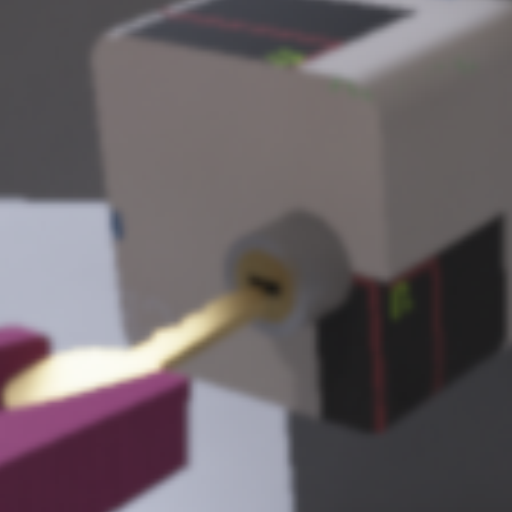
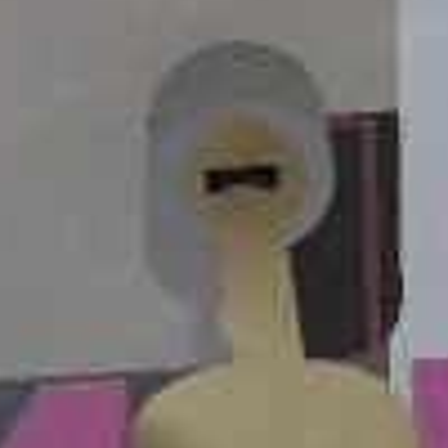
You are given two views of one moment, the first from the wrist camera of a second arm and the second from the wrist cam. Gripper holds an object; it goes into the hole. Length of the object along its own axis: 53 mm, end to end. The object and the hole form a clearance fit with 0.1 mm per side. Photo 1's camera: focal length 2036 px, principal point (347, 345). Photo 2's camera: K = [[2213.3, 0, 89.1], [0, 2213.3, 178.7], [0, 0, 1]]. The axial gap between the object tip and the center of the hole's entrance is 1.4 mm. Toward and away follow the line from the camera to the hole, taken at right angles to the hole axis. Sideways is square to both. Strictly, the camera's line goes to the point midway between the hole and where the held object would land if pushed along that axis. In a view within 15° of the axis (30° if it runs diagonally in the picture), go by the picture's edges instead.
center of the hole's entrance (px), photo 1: (264, 286)
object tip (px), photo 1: (259, 295)
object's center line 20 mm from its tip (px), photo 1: (180, 341)
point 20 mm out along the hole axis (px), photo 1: (184, 331)
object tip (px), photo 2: (242, 196)
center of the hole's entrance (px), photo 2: (242, 179)
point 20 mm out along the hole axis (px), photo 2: (252, 291)
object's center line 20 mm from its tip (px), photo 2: (256, 310)
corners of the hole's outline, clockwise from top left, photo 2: (204, 169), (278, 164), (279, 189), (206, 194)
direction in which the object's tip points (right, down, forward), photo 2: [0.00, -0.50, 0.87]
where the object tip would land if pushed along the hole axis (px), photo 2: (242, 189)
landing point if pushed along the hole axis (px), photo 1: (265, 292)

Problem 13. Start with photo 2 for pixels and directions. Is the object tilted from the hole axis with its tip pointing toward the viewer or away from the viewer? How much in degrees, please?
0°
